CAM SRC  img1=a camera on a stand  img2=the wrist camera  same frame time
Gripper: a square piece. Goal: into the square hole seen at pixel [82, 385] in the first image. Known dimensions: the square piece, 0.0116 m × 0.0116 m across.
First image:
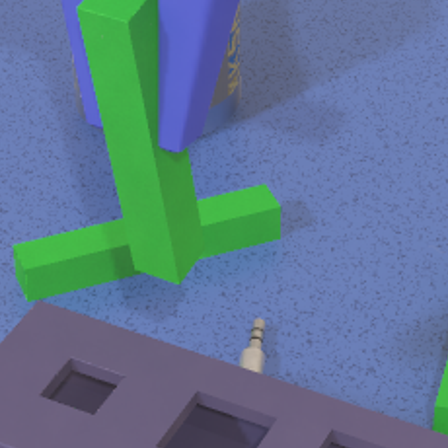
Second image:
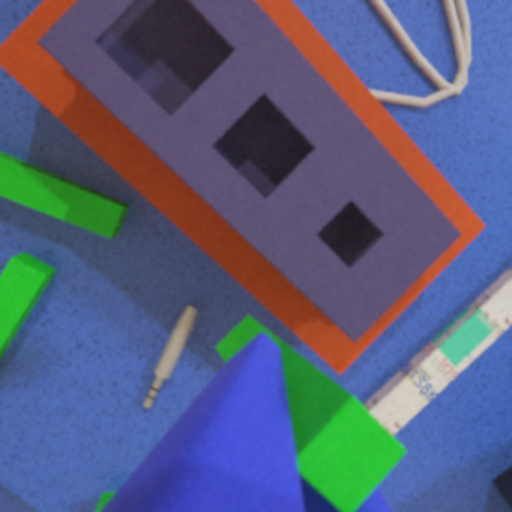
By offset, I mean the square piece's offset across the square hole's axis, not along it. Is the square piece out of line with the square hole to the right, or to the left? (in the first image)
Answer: right
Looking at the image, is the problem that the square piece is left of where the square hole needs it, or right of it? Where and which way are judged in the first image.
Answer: It's right of it.
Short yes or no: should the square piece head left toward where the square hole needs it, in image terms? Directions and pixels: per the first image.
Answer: Yes
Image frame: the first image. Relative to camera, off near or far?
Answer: Far
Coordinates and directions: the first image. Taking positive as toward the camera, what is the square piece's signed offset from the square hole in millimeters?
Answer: -34.0 mm
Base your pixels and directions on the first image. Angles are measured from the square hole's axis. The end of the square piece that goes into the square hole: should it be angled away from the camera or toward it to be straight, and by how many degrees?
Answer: Toward the camera, 8°
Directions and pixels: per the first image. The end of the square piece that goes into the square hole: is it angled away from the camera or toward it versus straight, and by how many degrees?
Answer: Away from the camera, 8°
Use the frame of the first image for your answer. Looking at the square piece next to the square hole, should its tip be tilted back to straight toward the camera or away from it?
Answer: Its tip should be tilted back toward the camera.
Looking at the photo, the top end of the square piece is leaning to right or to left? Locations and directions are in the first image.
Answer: left
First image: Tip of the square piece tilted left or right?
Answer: Right
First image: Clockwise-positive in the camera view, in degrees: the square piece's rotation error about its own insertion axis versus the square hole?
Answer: 3°
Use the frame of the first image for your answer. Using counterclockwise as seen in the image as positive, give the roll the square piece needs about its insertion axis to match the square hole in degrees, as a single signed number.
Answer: 3
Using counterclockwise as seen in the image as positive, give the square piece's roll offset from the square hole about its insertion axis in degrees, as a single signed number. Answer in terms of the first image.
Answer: -3
